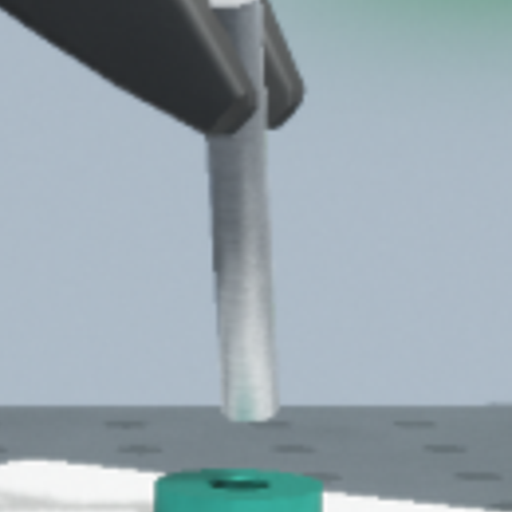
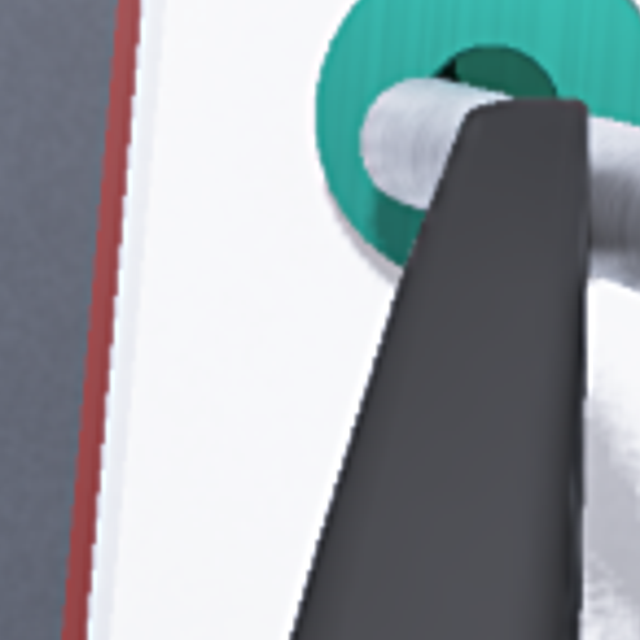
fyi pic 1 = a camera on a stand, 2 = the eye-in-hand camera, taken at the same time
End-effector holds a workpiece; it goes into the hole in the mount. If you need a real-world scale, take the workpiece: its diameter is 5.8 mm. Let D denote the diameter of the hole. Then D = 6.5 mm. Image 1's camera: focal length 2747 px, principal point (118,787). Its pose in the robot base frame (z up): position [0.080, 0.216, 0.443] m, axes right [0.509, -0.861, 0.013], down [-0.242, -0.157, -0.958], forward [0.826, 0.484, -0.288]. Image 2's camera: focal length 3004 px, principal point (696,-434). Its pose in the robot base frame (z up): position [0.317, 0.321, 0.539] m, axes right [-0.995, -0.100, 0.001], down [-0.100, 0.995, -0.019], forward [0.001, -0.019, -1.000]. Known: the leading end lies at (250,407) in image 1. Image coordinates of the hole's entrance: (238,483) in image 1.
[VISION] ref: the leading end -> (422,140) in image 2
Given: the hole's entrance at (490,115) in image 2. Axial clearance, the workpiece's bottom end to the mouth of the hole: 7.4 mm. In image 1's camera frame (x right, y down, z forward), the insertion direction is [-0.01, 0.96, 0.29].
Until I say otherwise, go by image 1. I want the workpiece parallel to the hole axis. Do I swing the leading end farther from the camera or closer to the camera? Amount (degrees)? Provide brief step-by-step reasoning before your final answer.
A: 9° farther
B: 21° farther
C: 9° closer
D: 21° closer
If it were straight, the workpiece would be seen about 81° from end-on
It's seen about 60° from end-on
Its rear end leans 81 - 60 = 21° closer to the camera, so its leading end points farther from the camera
=> D

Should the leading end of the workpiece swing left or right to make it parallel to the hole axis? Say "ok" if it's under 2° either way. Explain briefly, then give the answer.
Leading end at (250,407)
30 mm back along its center line: (236,133)
If it were straight, that would be at (258,104)
The difference has a component of 21.7 px left
At about 10.32 px/mm, that's 21.7 / 10.32 = 2.1 mm
Its rear end leans asin(2.1 / 30) = 4° that way, so its leading end points right
=> left

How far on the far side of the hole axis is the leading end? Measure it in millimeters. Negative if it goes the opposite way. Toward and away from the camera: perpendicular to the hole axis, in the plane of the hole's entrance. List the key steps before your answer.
Leading end at (250,407), hole at (238,483)
Gap along the axis ≈ 7.4 mm
Pushed straight in, it lands at (248,479)
Its miss has a component of 4.3 px farther from the camera
Scale that way ≈ 1.77 px/mm
Offset = 4.3 / 1.77 = 2.4 mm
=> 2.4
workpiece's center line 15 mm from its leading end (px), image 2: (523,172)
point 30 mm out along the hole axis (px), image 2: (438,241)
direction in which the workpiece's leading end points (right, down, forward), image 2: [-0.37, 0.09, 0.93]
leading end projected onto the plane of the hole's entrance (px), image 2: (436,114)

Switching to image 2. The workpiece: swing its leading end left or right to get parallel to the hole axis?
right

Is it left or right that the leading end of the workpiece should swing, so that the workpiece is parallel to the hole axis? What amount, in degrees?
21° right
